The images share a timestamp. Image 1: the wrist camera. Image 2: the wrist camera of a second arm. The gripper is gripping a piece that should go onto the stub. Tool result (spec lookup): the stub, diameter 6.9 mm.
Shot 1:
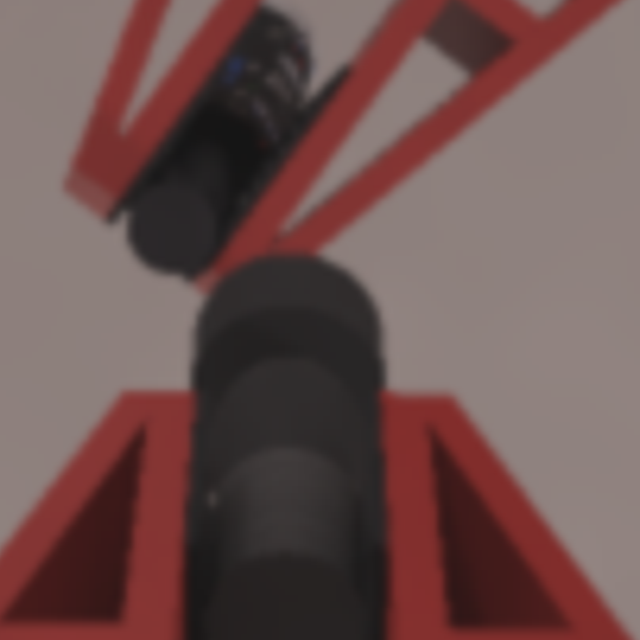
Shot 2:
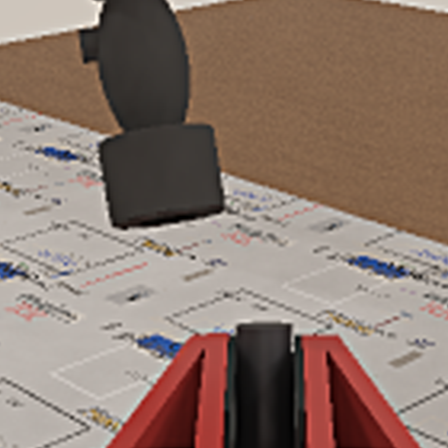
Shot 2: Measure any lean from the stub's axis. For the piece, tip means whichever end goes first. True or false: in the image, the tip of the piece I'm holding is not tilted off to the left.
True
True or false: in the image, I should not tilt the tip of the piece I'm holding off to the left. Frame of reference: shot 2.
False
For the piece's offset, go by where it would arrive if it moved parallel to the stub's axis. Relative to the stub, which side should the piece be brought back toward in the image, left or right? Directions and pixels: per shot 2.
Right
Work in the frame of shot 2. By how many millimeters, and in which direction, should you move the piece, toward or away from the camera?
1.0 mm away from the camera
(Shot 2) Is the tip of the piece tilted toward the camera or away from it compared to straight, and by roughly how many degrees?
Toward the camera, 8°
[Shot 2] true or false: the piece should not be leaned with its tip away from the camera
false
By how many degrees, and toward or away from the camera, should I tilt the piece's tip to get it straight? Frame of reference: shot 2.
8 degrees, away from the camera.
